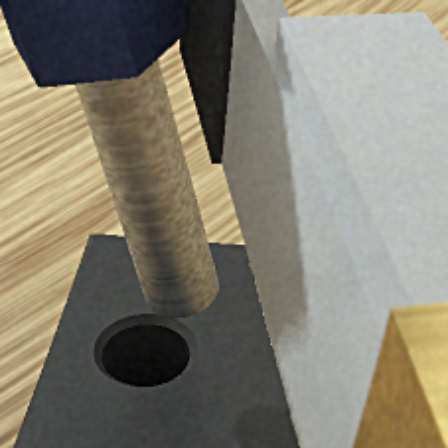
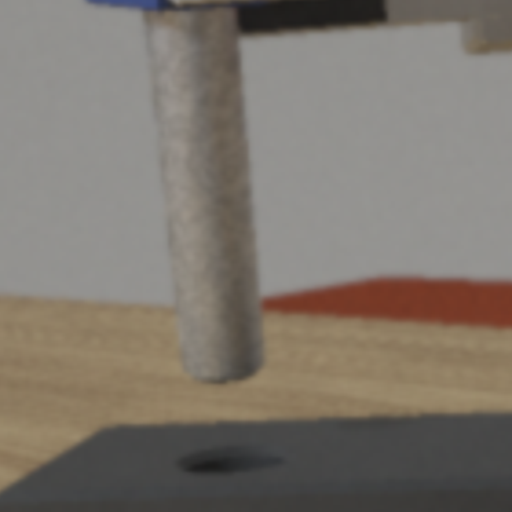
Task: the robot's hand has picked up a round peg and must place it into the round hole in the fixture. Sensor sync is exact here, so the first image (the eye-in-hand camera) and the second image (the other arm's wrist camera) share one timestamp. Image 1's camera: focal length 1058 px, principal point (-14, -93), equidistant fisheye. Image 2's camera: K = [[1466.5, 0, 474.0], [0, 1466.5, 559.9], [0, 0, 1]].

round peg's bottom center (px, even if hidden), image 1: (183, 295)
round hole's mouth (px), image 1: (145, 349)
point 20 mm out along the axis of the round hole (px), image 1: (143, 257)
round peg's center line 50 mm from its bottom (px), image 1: (102, 26)
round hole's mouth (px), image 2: (235, 458)
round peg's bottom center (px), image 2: (225, 370)
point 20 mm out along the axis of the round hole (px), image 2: (219, 311)
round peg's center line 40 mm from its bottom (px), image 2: (195, 70)
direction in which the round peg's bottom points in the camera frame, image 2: [0.01, 0.88, 0.48]
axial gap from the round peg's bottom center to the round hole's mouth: 11 mm
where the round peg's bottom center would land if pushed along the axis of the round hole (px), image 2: (233, 449)
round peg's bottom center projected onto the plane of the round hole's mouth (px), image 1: (183, 344)
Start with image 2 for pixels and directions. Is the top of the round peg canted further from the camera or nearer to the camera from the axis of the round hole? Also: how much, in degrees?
nearer, 12°
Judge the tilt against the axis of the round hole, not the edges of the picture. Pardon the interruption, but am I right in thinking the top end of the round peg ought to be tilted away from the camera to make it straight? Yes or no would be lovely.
Yes
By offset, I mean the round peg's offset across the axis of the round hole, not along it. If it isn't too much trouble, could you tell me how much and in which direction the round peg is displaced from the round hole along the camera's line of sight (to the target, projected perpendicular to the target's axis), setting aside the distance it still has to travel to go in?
6 mm away from the camera
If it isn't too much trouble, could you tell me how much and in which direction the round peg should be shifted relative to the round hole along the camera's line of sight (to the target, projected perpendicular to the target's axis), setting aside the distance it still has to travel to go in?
6 mm toward the camera
